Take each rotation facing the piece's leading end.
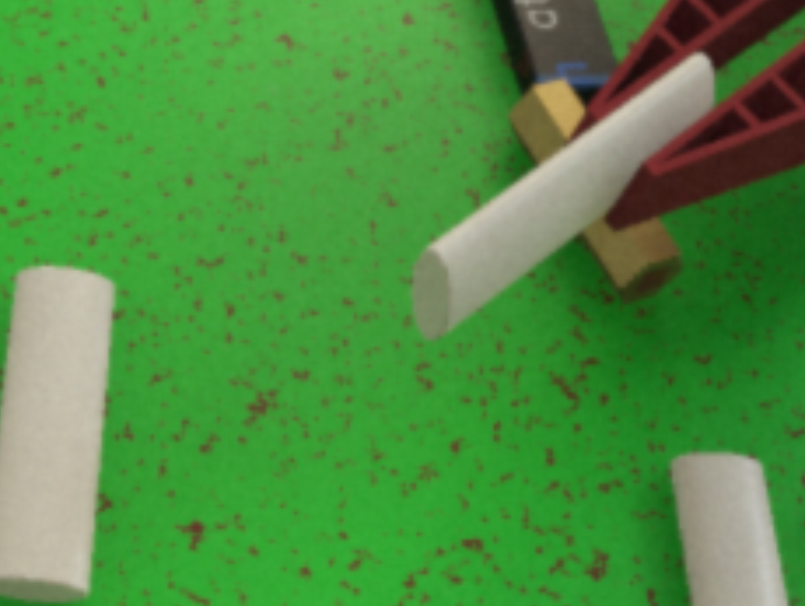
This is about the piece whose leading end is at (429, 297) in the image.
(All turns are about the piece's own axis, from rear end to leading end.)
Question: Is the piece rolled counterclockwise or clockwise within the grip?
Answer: Counterclockwise
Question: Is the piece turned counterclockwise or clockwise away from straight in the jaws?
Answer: Counterclockwise
